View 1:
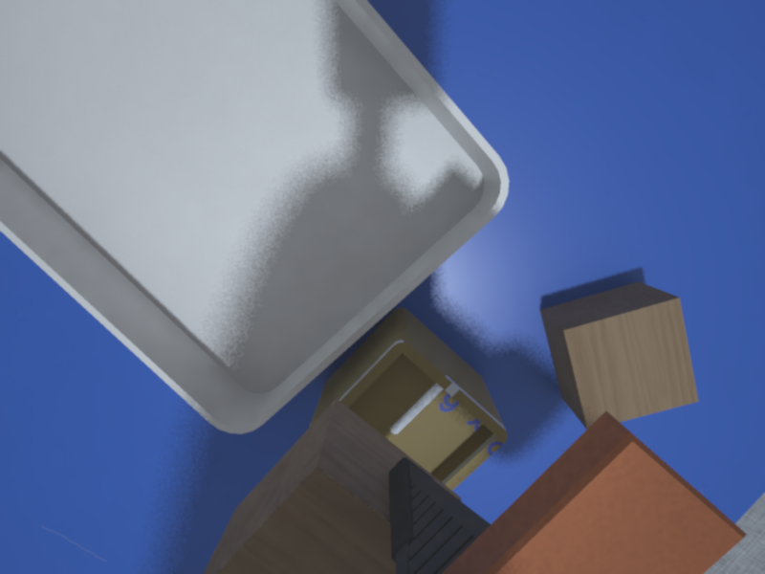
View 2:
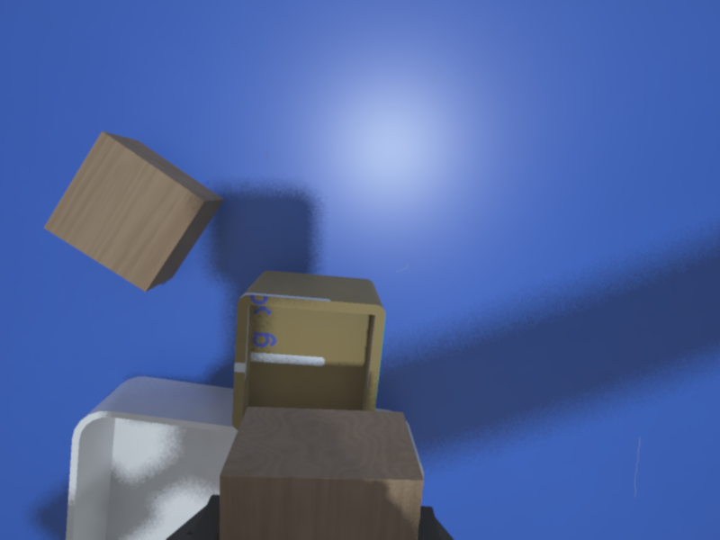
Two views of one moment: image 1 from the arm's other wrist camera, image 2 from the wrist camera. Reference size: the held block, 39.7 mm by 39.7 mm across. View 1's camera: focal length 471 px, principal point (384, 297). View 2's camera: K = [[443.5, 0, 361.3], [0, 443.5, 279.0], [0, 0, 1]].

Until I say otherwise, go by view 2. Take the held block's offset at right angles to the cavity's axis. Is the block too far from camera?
Yes
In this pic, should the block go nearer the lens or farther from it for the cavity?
Nearer
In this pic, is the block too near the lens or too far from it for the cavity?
Too far
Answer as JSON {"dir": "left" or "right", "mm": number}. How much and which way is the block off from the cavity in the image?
{"dir": "right", "mm": 7.3}
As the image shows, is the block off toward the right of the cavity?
Yes
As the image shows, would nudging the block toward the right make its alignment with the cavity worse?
Yes
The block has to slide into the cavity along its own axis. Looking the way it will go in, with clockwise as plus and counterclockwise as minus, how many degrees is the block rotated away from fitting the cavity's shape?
-2°
